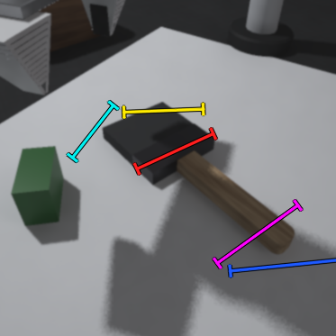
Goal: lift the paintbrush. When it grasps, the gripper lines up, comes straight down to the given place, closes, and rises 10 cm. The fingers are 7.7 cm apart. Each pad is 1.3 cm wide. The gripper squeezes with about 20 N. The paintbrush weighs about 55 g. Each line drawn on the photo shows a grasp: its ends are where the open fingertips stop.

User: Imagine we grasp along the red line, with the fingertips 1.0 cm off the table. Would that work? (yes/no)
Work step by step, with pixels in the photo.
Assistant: Open fingertips: (136, 168) and (213, 133)
Way in: clear.
The fingers overlap it by 0.3 cm from their tips.
Width at the pads: 6.7 cm
Once gripped, the pads press on it about 5° from head-on.
Weight: about 55 g
Center of mass: (179, 155), 0.3 cm horizontally from the middle of where it's gripped
The pads can hold that.
Answer: yes
